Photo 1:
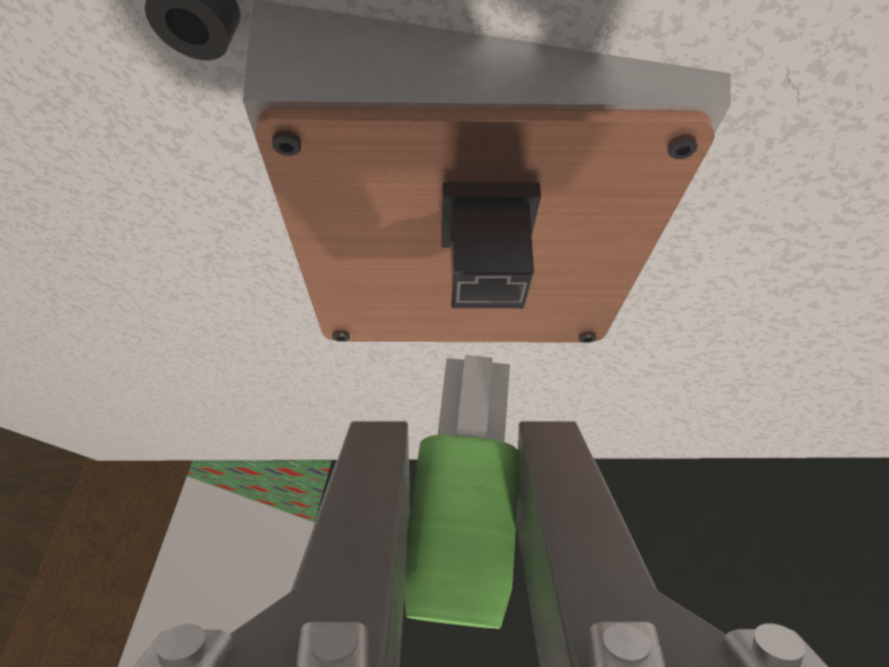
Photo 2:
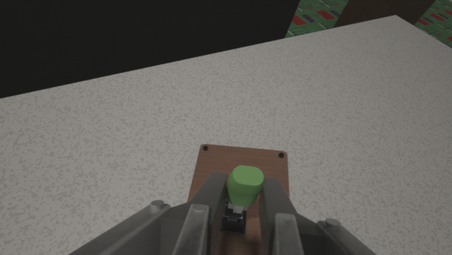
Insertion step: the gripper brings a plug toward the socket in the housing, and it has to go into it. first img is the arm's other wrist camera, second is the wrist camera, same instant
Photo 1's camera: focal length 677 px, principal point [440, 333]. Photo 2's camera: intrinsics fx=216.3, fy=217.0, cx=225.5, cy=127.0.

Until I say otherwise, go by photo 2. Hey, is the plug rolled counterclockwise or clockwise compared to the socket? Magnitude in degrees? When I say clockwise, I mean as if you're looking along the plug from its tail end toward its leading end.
counterclockwise, 1 degree
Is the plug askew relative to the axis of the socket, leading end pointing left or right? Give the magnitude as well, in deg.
left, 6 degrees
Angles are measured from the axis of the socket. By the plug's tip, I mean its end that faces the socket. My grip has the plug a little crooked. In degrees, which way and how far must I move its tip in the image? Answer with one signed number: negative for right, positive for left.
-6°
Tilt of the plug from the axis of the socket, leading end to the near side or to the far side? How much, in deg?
far side, 1 degree
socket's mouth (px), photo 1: [490, 292]
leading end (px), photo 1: [477, 367]
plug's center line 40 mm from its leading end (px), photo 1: [455, 597]
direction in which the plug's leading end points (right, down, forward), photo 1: [0.11, -0.90, 0.43]
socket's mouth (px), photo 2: [233, 211]
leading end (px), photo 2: [237, 204]
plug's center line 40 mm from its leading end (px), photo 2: [247, 178]
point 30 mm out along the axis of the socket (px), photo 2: [232, 195]
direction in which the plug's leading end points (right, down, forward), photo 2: [-0.07, 0.60, 0.80]
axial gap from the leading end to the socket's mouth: 15.8 mm
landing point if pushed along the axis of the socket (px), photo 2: [237, 212]
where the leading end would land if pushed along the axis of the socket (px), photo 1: [475, 292]
